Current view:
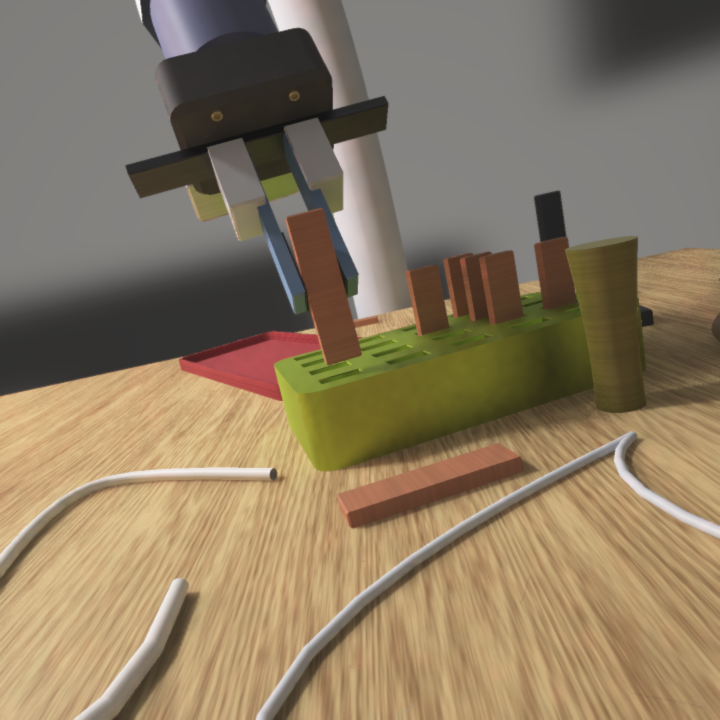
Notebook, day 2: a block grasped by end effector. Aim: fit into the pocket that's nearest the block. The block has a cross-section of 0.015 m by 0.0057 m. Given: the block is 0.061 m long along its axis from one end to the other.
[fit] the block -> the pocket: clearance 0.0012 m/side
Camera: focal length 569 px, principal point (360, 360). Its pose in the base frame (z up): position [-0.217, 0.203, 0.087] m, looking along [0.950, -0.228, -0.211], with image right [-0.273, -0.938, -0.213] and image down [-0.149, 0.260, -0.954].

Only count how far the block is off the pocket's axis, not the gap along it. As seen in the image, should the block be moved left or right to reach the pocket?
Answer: Left
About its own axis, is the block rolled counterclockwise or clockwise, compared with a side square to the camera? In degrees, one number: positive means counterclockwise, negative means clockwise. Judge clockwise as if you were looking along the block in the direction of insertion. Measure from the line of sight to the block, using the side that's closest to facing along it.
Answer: 8.4
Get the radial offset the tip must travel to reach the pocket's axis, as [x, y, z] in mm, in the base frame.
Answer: [-2.0, 3.2, 0.0]
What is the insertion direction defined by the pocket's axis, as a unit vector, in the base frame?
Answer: [0.00, 0.00, -1.00]
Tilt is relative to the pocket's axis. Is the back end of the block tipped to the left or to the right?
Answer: left
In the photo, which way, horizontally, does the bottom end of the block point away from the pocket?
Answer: Right
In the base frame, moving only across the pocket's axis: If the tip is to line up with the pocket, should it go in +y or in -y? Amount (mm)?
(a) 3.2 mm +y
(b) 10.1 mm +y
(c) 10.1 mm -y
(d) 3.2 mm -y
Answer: a
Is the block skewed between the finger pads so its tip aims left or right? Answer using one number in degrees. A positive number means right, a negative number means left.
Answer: -2.6
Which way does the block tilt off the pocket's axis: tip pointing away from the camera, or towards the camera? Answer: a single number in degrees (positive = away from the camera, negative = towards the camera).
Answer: -2.6
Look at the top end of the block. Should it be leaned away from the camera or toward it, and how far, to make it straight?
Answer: Toward the camera, 2.6 degrees
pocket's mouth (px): (340, 376)
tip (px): (343, 360)
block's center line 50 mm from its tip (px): (311, 239)
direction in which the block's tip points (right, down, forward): [0.26, 0.95, 0.17]
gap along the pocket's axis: 5.7 mm
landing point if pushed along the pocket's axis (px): (346, 373)
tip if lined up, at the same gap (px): (337, 362)
